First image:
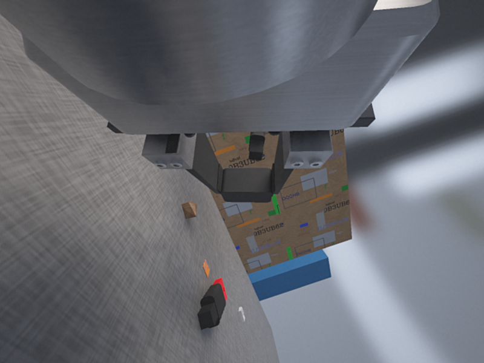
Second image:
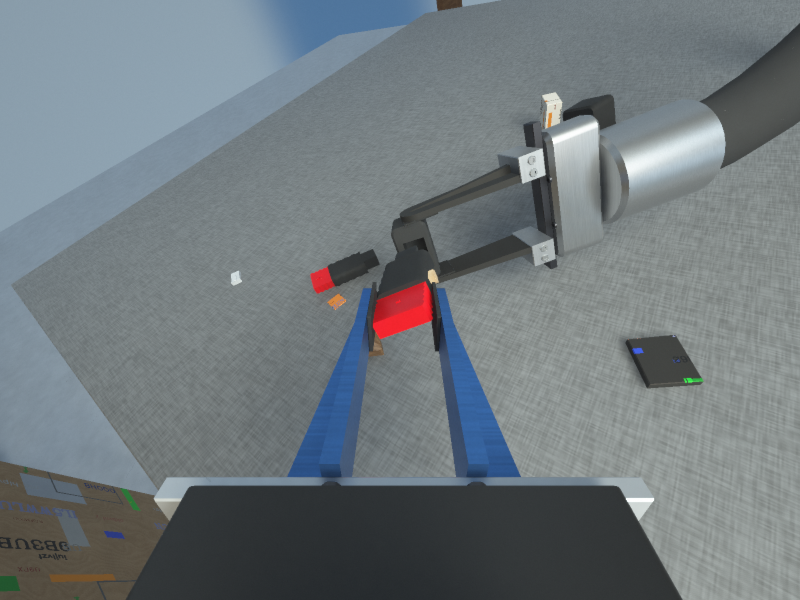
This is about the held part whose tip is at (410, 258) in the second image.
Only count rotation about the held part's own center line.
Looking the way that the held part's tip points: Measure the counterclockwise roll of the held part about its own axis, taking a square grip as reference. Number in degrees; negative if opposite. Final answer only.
25
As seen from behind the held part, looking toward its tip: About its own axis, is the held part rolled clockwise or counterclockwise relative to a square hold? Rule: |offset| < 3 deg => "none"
counterclockwise
